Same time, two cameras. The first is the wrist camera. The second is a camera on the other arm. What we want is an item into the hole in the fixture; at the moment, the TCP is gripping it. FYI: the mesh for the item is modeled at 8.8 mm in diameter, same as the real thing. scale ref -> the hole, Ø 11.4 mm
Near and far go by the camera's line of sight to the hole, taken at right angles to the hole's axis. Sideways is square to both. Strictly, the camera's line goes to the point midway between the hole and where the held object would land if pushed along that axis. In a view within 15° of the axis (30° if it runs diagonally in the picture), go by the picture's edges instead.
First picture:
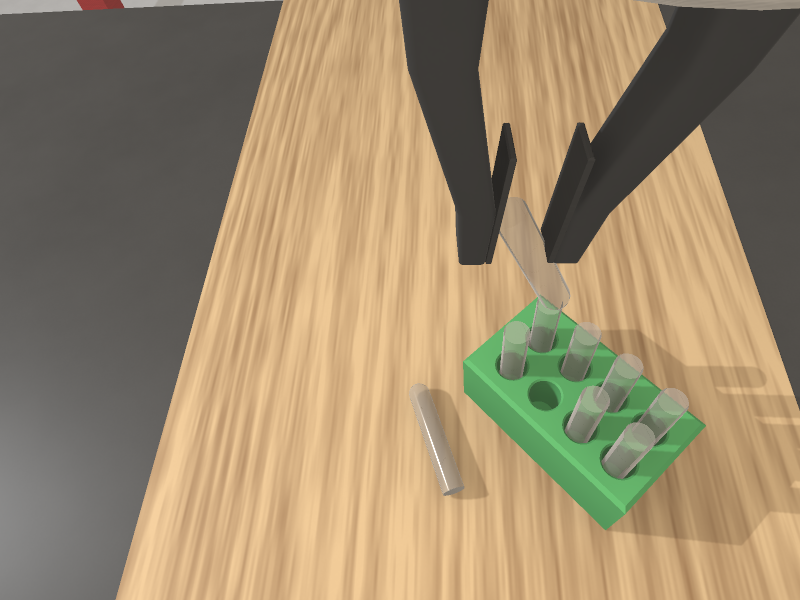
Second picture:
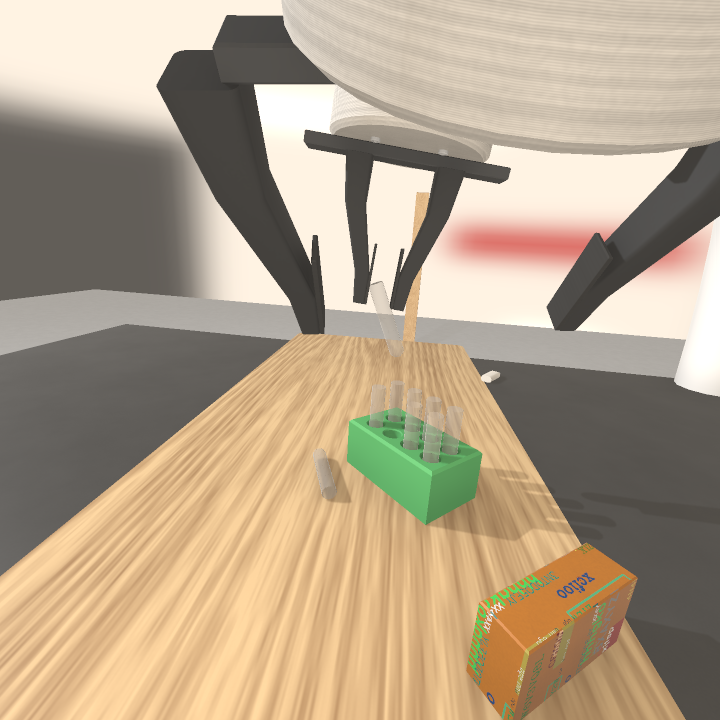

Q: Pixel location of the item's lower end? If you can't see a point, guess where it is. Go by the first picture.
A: (558, 301)
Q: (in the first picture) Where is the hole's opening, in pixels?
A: (545, 394)
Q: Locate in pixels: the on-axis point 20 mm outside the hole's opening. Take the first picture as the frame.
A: (552, 371)
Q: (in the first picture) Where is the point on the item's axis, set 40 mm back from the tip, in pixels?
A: (517, 227)
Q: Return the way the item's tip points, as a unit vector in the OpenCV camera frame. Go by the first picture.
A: [0.46, 0.44, 0.77]
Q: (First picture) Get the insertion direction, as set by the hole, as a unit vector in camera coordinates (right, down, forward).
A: [0.10, 0.52, 0.85]
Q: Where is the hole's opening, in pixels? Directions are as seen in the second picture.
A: (392, 433)
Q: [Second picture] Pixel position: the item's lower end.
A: (398, 356)
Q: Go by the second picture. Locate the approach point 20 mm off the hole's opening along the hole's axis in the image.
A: (395, 403)
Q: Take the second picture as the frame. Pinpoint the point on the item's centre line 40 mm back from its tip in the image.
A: (378, 294)
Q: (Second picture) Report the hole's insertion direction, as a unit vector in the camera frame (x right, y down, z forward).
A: [-0.06, 0.96, 0.29]
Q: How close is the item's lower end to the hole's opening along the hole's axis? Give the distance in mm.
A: 47.2 mm
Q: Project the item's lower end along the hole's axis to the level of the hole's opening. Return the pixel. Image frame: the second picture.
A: (392, 426)
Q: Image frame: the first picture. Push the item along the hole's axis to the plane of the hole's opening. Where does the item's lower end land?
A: (541, 368)
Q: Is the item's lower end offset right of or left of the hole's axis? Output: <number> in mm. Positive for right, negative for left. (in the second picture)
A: -0.7
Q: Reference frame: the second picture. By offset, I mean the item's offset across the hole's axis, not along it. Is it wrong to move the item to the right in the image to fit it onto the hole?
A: No
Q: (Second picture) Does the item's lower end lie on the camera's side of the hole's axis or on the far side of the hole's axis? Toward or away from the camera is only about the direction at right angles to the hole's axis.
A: Far side
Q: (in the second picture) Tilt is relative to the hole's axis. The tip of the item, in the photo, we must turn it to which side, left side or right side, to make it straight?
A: left
